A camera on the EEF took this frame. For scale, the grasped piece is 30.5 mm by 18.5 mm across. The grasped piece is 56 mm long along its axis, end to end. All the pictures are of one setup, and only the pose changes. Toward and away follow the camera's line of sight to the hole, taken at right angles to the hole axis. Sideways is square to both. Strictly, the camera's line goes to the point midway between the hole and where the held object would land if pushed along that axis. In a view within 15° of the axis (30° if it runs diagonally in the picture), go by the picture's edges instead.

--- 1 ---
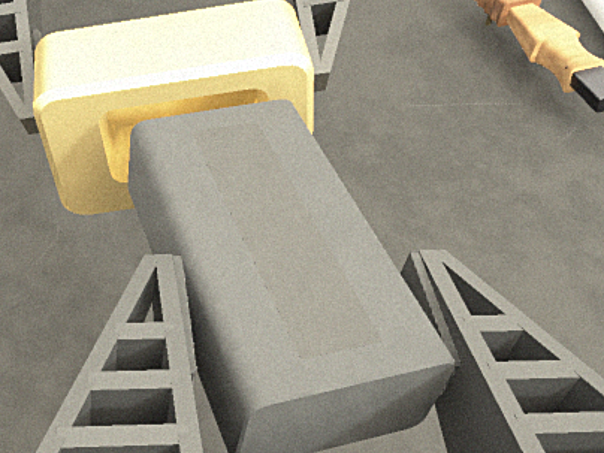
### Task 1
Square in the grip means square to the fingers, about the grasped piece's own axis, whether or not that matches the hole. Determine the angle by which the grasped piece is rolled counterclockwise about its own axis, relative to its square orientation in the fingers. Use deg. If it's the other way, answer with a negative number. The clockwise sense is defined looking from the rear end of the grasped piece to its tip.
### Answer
0.1
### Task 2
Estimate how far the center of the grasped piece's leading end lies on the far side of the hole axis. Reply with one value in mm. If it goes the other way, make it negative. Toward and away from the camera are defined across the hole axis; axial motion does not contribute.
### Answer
-2.1
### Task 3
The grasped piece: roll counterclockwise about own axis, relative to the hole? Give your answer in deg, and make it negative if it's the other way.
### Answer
-10.9
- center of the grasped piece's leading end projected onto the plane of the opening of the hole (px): (205, 126)

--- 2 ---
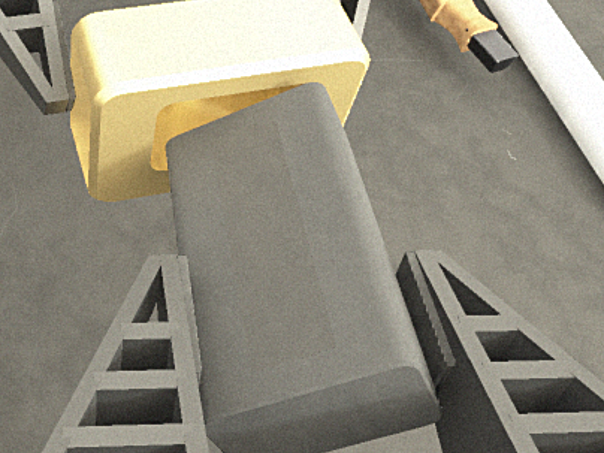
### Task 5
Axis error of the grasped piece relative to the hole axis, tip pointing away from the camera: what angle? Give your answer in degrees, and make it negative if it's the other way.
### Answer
12.1
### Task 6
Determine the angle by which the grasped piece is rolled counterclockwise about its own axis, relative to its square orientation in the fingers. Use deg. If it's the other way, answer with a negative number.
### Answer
29.3
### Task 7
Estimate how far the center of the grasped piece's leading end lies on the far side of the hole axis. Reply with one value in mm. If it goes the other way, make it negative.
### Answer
2.0
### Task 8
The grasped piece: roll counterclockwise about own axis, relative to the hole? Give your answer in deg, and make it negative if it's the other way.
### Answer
29.3
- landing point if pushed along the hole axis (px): (250, 128)

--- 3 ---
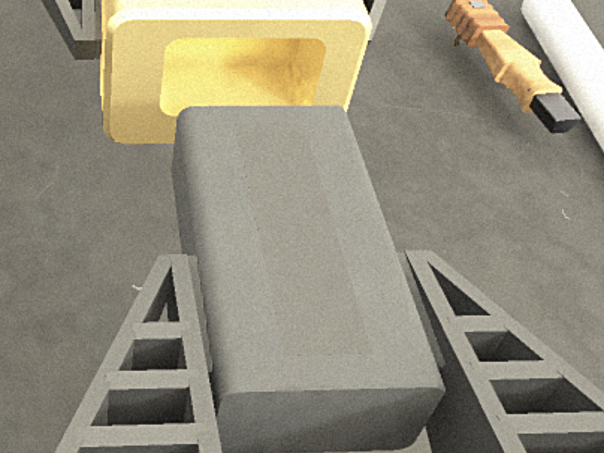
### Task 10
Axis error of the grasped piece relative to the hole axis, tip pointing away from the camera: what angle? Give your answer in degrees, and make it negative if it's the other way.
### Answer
0.0
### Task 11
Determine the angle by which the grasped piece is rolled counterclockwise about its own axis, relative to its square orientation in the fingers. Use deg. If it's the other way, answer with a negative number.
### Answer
0.0
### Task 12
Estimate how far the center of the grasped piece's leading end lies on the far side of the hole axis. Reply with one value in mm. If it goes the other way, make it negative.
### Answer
0.0
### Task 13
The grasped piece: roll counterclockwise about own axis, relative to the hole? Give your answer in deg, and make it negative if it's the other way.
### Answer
0.0
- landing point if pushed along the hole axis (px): (241, 78)

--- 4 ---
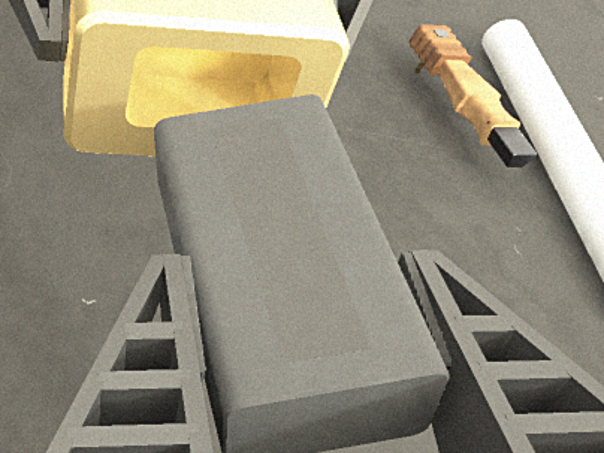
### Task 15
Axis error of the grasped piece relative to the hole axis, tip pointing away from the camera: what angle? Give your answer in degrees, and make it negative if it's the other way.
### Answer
-1.9
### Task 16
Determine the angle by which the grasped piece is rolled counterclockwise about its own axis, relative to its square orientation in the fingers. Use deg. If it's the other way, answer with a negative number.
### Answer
7.1
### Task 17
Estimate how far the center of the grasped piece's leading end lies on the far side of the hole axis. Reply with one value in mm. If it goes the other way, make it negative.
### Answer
2.8
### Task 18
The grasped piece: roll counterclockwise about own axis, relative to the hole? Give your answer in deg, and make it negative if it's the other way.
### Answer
12.2
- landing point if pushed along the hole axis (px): (228, 100)

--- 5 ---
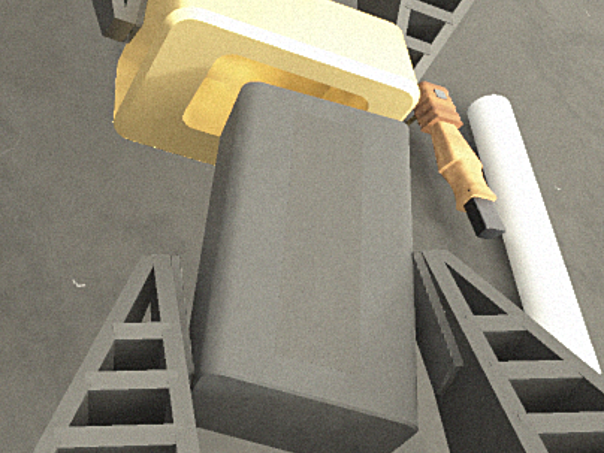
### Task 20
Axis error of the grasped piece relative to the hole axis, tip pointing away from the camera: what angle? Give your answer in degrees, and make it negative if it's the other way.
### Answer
-0.6
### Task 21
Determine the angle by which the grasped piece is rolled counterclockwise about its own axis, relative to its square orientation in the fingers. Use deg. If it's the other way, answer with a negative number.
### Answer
-8.5
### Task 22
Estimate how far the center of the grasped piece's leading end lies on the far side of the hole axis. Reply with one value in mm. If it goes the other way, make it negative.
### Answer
-0.5
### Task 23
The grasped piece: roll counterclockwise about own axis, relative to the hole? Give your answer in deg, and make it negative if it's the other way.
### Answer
9.5
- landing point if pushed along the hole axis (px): (306, 106)

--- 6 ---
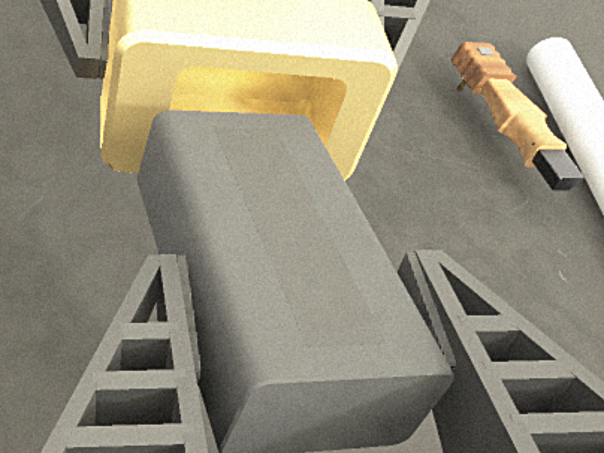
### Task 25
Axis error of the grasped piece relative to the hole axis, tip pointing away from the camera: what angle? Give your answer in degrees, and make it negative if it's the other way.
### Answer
0.0
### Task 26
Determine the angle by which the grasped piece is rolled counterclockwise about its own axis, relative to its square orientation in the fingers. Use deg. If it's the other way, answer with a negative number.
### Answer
-9.3
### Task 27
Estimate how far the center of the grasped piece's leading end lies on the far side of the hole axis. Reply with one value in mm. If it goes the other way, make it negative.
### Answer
2.3
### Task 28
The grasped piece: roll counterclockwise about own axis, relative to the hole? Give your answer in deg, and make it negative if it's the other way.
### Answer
-4.8
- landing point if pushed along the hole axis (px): (219, 128)

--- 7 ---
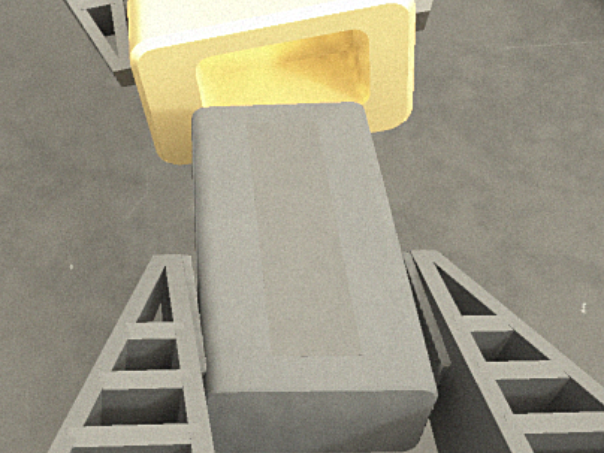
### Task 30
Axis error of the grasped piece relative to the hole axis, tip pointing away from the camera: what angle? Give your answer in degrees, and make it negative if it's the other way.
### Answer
2.4
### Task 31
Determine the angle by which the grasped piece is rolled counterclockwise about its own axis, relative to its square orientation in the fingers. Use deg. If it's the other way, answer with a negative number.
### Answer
6.1
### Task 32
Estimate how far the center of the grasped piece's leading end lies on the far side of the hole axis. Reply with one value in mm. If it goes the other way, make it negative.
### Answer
3.7
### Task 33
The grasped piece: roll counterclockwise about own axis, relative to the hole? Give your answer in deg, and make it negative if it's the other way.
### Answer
-9.4
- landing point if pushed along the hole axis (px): (267, 101)
